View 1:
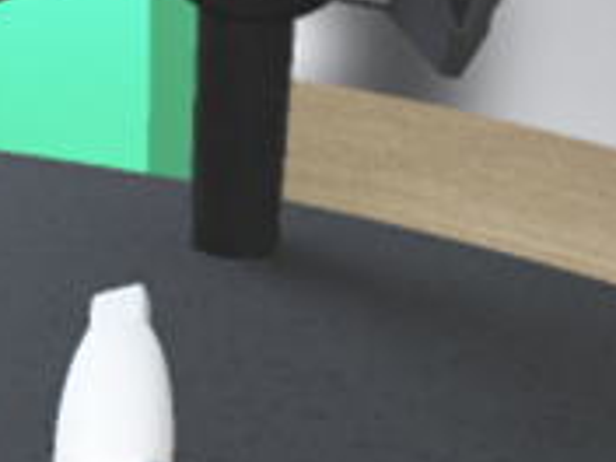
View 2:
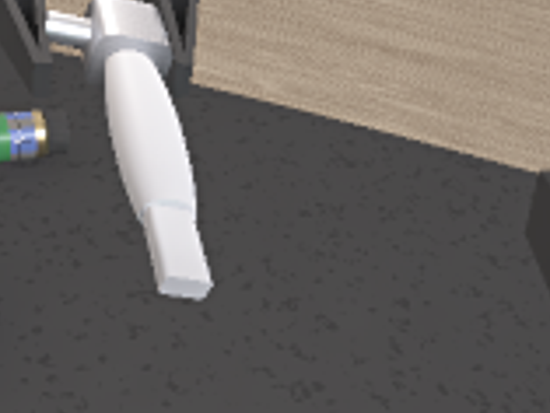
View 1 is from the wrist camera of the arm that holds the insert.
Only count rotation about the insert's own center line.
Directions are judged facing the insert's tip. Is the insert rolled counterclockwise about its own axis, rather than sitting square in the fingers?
no

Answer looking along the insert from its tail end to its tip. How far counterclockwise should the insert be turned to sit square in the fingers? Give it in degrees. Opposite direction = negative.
-14

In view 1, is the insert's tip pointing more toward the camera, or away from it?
away

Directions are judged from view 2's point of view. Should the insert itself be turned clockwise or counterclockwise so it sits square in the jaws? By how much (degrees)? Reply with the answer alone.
14° counterclockwise
